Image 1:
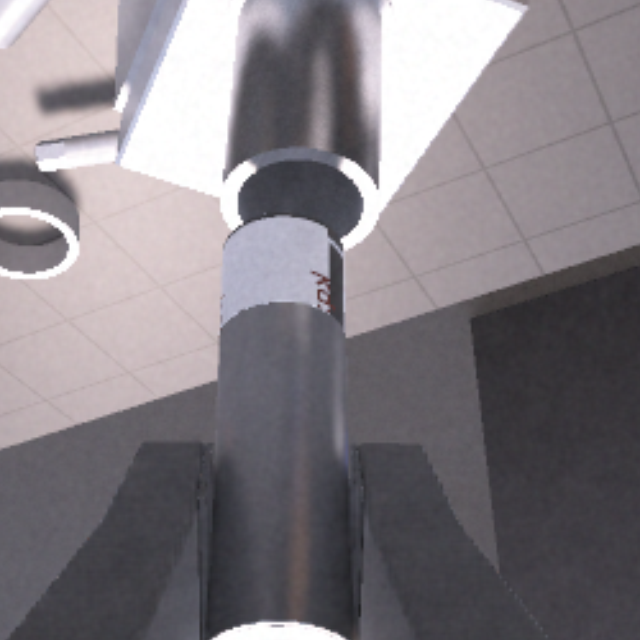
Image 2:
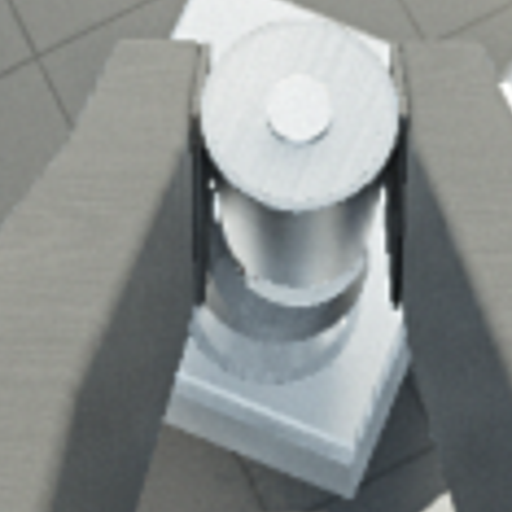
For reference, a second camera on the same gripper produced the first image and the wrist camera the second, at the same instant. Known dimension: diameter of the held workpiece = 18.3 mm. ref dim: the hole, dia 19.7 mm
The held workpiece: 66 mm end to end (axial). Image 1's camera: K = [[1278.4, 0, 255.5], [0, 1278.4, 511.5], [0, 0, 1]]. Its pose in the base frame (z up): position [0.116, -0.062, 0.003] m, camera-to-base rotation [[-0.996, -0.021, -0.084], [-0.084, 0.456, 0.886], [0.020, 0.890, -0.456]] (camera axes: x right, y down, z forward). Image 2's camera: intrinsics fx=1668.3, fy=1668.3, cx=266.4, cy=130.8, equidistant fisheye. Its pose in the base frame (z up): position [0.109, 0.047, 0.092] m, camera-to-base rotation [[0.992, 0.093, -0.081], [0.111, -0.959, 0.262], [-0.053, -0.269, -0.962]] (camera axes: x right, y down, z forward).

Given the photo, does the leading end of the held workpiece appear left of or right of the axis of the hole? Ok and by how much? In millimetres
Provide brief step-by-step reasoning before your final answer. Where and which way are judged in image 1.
Tip at (283, 252), hole at (300, 205)
Gap along the axis ≈ 8.7 mm
Pushed straight in, it lands at (286, 208)
Its miss has a component of 13.7 px left
Scale that way ≈ 6.51 px/mm
Offset = 13.7 / 6.51 = 2.1 mm
=> Left, 2.1 mm

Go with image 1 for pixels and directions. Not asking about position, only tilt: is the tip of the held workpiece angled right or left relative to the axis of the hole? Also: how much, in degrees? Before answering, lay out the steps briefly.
Tip at (283, 252)
50 mm back along its center line: (280, 547)
If it were straight, that would be at (265, 546)
The difference has a component of 15.6 px right
At about 7.59 px/mm, that's 15.6 / 7.59 = 2.1 mm
Its tail end leans asin(2.1 / 50) = 2° that way, so its tip points left
=> Left, 2°

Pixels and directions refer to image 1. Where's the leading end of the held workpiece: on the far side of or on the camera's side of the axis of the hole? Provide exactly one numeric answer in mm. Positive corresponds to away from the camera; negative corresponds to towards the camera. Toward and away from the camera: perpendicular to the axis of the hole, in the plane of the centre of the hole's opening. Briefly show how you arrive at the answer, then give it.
Tip at (283, 252), hole at (300, 205)
Gap along the axis ≈ 8.7 mm
Pushed straight in, it lands at (286, 208)
Its miss has a component of 3.3 px away from the camera
Scale that way ≈ 4.5 px/mm
Offset = 3.3 / 4.5 = 0.7 mm
=> +0.7
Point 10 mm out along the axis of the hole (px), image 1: (297, 256)
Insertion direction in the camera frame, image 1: [0.06, -0.87, 0.48]
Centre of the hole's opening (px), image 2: (279, 253)
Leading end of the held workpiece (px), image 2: (298, 237)
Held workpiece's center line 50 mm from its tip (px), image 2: (299, 149)
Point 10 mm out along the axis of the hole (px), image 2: (282, 240)
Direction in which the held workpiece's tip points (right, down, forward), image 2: [0.02, 0.24, 0.97]
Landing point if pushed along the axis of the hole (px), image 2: (295, 248)

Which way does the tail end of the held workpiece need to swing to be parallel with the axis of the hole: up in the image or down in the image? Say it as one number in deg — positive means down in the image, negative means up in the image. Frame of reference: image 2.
0
